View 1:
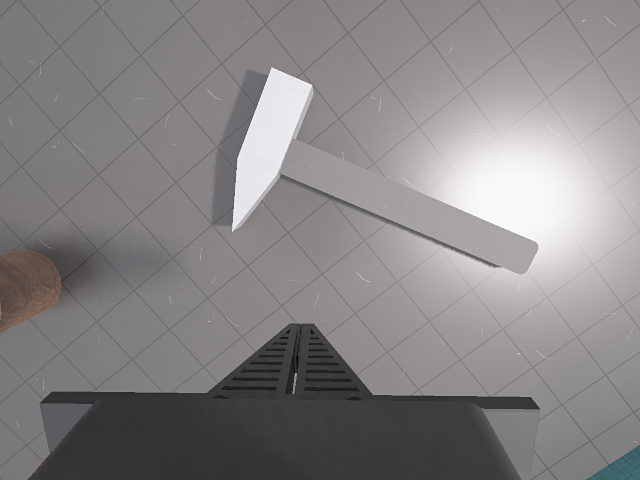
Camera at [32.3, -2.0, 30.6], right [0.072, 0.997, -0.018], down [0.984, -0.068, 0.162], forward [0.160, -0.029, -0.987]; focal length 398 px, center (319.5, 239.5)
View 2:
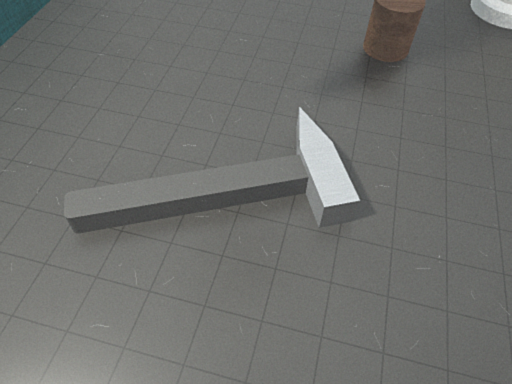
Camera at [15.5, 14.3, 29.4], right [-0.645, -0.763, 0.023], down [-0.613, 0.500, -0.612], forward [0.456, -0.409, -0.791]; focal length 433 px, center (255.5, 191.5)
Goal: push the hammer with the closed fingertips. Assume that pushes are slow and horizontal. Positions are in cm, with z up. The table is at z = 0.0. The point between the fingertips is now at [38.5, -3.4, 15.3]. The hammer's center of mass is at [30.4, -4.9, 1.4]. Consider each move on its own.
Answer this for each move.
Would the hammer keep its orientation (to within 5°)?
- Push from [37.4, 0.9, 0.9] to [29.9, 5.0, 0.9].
No
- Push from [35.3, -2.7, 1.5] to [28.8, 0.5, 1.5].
No
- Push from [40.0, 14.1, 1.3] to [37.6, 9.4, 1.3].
Yes
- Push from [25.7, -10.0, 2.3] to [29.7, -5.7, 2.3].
Yes
